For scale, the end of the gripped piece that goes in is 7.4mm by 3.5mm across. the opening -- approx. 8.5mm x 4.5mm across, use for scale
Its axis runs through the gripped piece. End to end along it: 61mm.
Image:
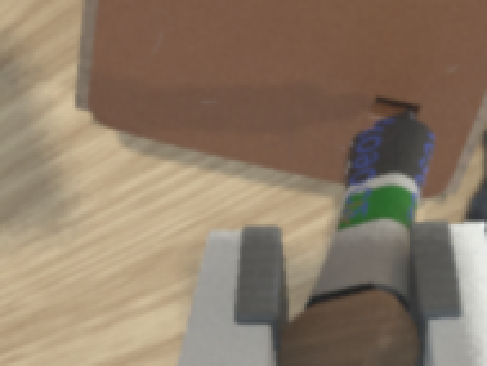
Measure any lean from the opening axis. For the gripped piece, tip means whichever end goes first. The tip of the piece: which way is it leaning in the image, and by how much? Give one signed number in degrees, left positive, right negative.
-6°
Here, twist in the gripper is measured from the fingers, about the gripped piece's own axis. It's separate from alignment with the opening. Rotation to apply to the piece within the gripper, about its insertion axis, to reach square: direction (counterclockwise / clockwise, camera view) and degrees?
clockwise, 28°
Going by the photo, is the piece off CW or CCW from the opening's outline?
It's off 42° CCW.
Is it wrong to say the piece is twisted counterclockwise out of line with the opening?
No
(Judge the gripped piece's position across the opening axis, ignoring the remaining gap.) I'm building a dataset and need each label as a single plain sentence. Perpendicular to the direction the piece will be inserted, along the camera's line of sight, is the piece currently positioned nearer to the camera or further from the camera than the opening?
It is positioned nearer to the camera.
